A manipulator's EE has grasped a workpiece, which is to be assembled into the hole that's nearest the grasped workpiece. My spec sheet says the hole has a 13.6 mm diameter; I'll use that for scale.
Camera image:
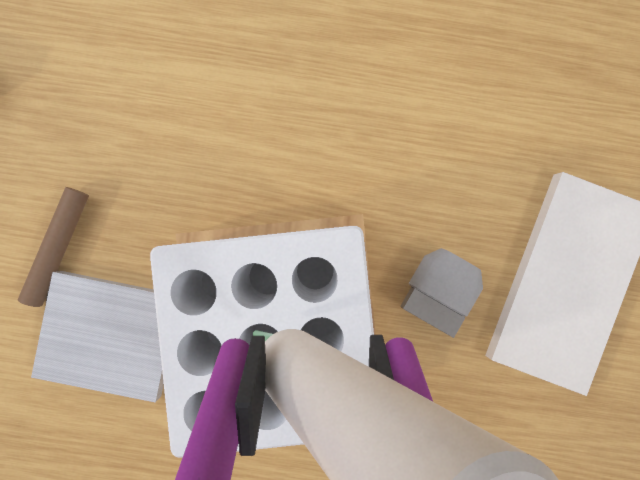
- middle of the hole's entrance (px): (260, 346)
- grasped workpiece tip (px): (256, 333)
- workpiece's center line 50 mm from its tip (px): (310, 381)
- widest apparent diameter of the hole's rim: 46 px
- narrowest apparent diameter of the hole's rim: 46 px
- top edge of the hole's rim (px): (260, 323)
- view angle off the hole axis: 15.4°
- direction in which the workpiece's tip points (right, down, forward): [-0.32, 0.04, 0.95]
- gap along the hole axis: 0.72 cm
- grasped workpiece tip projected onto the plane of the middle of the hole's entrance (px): (259, 328)
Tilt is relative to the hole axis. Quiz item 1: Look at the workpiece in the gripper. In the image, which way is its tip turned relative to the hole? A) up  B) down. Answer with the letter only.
B
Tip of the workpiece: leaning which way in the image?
Left
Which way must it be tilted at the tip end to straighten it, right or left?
right
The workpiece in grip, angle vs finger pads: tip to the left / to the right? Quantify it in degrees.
left, 18.5°
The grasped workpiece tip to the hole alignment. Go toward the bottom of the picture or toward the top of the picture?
down
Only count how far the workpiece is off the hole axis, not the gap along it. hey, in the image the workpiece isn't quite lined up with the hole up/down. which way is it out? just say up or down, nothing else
up
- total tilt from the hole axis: 18.7°
